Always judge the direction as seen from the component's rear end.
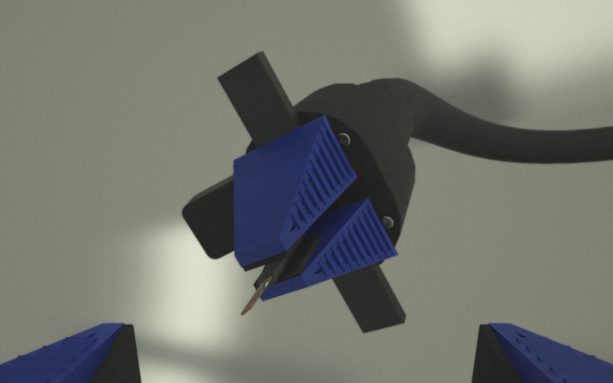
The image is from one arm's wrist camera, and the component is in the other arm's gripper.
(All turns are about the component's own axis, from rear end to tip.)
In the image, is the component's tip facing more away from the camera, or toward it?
toward
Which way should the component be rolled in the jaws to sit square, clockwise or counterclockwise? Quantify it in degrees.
counterclockwise, 17 degrees
